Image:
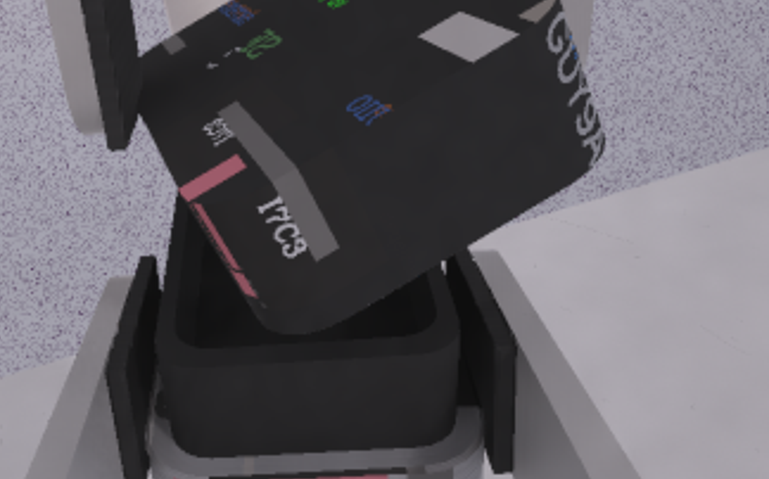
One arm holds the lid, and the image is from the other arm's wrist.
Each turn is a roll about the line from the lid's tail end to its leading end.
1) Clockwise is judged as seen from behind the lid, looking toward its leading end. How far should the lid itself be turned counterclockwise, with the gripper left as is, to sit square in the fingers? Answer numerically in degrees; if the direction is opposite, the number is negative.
-17
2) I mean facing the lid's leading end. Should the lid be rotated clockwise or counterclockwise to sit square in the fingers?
Counterclockwise
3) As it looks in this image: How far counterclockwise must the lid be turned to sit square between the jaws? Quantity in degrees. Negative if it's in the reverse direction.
-17
